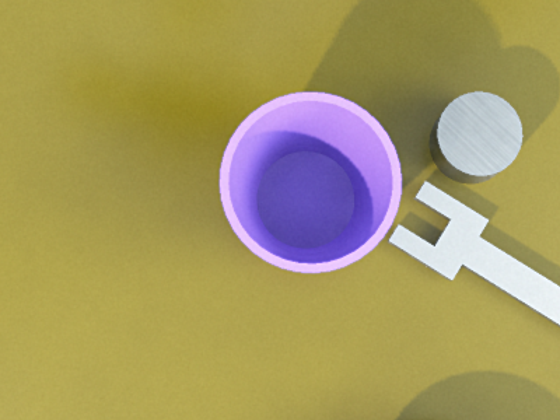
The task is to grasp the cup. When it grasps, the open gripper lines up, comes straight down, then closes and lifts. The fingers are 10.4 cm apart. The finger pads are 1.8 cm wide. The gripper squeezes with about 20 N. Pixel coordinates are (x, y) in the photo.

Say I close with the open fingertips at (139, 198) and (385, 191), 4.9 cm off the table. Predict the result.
A finger hits the cup on the way in.
